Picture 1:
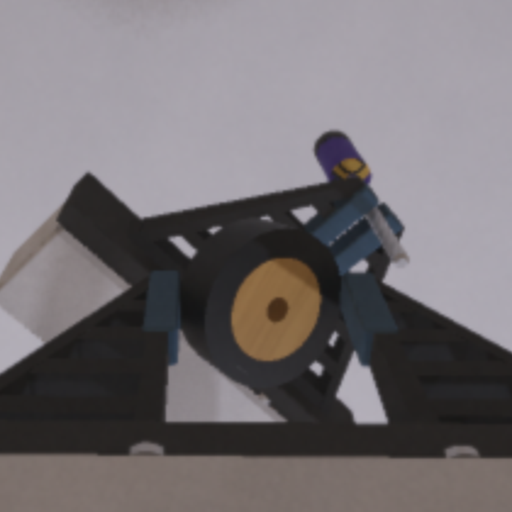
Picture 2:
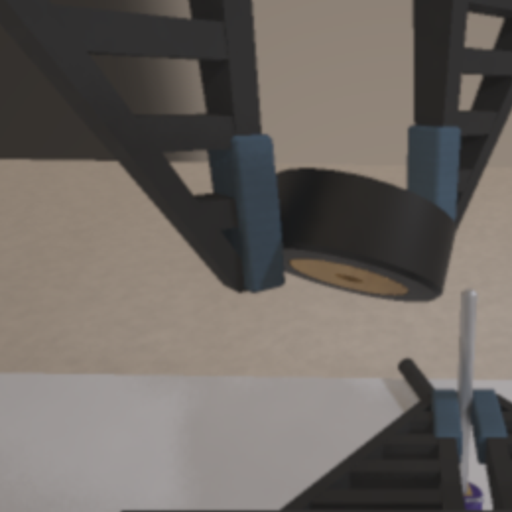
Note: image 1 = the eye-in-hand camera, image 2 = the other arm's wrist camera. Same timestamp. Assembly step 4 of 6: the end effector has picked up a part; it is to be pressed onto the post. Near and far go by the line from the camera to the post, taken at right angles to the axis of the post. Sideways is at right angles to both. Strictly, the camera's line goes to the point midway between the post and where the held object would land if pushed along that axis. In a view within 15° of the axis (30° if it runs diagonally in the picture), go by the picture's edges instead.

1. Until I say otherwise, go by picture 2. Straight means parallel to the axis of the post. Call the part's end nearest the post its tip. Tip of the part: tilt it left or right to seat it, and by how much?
Right by 12.4°

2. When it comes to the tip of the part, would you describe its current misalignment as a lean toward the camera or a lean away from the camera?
Toward

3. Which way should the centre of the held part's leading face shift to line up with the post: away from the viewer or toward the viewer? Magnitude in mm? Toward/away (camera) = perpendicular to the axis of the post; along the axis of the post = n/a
24.5 mm away

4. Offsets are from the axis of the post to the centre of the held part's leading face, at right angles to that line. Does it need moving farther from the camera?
Yes.
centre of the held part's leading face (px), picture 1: (244, 293)
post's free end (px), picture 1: (402, 262)
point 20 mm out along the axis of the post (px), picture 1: (433, 313)
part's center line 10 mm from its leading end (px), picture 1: (274, 308)
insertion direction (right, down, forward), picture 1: [0.01, -0.42, 0.91]
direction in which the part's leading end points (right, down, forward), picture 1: [-0.47, -0.21, 0.86]
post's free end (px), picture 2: (469, 290)
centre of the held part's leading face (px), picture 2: (349, 278)
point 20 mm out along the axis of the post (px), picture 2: (473, 186)
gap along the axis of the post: 9.5 mm
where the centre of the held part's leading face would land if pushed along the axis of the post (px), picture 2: (352, 335)
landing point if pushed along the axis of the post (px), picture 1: (241, 270)
